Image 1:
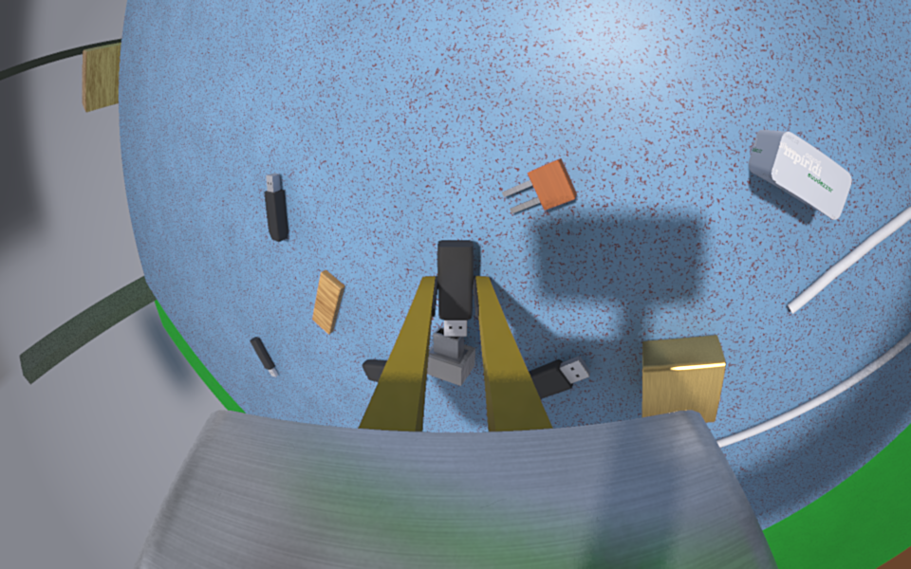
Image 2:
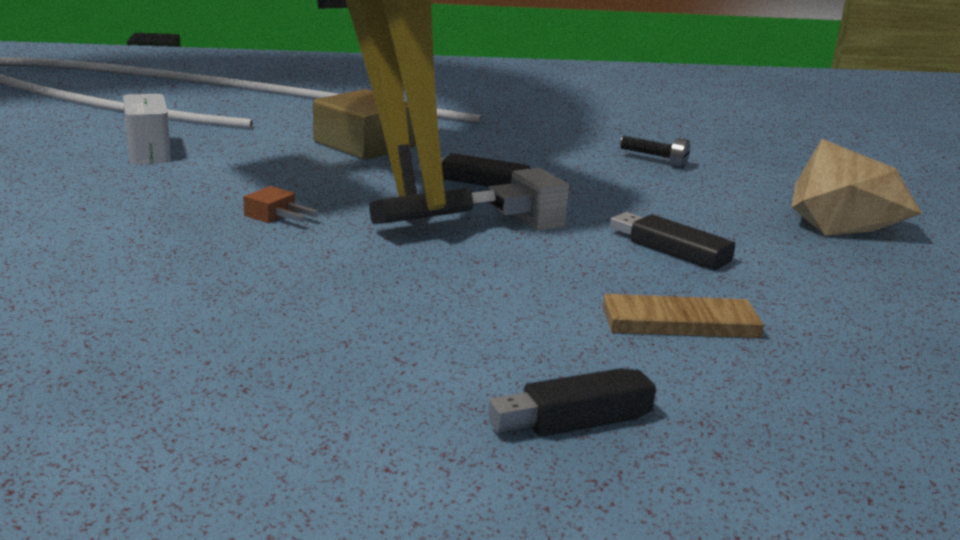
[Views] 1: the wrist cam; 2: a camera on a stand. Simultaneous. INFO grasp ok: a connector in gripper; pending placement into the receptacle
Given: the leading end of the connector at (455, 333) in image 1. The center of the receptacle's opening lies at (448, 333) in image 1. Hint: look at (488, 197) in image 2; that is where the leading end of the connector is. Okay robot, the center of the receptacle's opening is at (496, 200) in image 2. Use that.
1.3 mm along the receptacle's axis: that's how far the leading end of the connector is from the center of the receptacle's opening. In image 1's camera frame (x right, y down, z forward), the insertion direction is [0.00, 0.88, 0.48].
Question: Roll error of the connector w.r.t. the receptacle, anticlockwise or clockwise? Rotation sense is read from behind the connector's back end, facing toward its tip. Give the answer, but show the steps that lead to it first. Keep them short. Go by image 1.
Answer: Across its tip, its midline runs from (444, 333) to (466, 333)
Matched to the receptacle, that would run from (445, 330) to (465, 336)
So it's rolled about 26° anticlockwise
Answer: anticlockwise
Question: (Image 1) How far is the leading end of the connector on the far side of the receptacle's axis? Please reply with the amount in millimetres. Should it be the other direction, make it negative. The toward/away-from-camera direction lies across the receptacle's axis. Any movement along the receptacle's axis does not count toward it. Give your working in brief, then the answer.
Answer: Image 1: tip at (455, 333), receptacle at (448, 333)
Image 2: tip at (488, 197), receptacle at (496, 200)
Let g be the gap along the axis, d the offset away from image 1's camera, and s the offset to the right in image 1
s ≈ 3.8 mm
In image 1 it looks -0.4 mm out along the axis: 0.8 g + 0.6 d - 0.01 s = -0.4
In image 2 it looks -2.1 mm across the axis (down is positive): 1.0 d + 0.06 s = -2.1
Solving: g = 1.3 mm, d = -2.3 mm
Answer: -2.3
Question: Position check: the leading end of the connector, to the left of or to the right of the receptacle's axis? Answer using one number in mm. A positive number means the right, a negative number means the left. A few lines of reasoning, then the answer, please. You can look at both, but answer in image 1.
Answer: Tip at (455, 333), receptacle at (448, 333)
Gap along the axis ≈ 1.3 mm
Pushed straight in, it lands at (455, 335)
Its miss has a component of 6.9 px to the right
Scale that way ≈ 1.83 px/mm
Offset = 6.9 / 1.83 = 3.8 mm
Answer: 3.8
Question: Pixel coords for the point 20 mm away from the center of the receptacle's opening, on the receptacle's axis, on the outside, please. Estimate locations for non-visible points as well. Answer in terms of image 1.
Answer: (448, 302)
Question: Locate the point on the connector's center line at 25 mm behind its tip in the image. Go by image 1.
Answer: (455, 293)
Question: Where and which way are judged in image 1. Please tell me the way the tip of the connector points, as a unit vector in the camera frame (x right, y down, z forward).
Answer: [0.00, 0.88, 0.48]
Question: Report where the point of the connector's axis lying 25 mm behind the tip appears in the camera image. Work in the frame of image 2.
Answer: (436, 204)
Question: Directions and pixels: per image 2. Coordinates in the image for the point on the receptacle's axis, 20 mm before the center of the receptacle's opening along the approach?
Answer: (455, 206)
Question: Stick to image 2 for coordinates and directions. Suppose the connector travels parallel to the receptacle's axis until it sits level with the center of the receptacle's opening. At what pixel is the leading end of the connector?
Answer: (491, 196)
